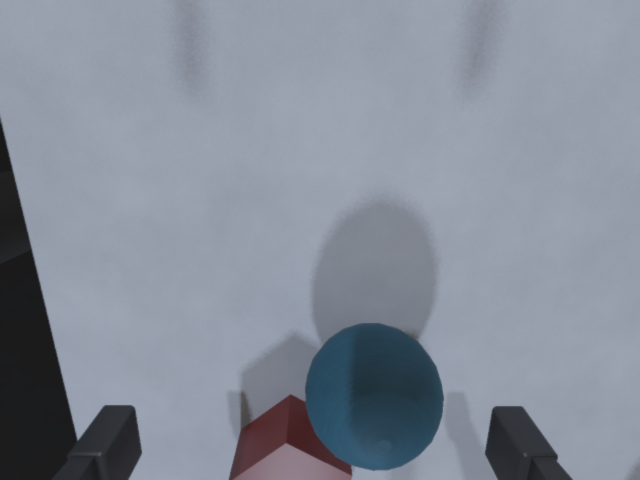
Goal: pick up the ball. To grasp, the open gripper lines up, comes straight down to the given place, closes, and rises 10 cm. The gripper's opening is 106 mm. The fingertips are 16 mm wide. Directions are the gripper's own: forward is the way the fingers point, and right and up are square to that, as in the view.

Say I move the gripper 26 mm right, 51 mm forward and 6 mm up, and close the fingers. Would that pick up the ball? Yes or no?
No
